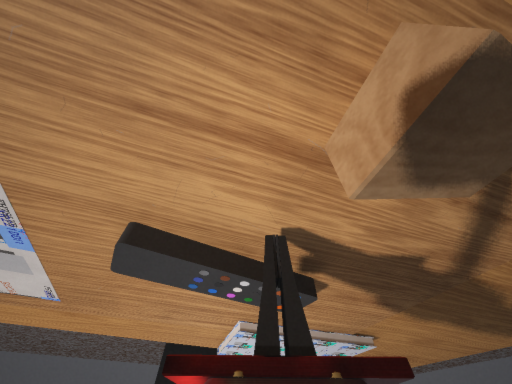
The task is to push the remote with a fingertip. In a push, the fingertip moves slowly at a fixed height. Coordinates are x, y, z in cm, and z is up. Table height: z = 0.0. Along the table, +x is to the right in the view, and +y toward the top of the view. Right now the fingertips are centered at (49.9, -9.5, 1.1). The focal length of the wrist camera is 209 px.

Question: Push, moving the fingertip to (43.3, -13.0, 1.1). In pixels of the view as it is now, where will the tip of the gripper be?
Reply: (180, 267)

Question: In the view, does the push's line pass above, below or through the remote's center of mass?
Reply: Above it

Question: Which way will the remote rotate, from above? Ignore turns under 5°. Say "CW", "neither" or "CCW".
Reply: CCW

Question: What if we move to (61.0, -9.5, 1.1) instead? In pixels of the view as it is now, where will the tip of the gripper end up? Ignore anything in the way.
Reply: (454, 240)

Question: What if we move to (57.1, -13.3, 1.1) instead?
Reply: (369, 271)
